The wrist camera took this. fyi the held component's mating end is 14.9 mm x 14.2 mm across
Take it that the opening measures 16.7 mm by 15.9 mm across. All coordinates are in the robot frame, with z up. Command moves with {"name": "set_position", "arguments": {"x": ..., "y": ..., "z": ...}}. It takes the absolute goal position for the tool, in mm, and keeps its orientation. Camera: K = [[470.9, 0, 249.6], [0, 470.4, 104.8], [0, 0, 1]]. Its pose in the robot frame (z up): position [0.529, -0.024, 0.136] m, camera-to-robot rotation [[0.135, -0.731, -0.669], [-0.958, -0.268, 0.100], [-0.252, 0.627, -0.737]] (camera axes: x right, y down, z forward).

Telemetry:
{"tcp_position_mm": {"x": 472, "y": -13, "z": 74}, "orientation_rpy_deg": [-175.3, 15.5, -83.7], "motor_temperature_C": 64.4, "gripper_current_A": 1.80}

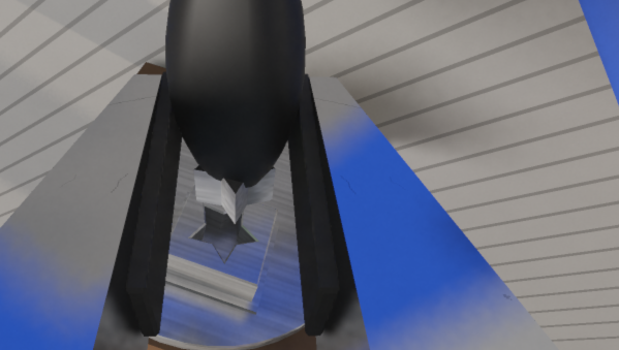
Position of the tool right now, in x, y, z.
{"x": 472, "y": -13, "z": 74}
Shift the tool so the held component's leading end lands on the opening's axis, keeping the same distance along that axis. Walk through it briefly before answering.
Now at {"x": 472, "y": -13, "z": 74}
Move by {"x": 0, "y": 1, "z": -9}
x: 472 + 0 = 472
y: -13 + 1 = -12
z: 74 - 9 = 65
Answer: {"name": "set_position", "arguments": {"x": 472, "y": -12, "z": 65}}
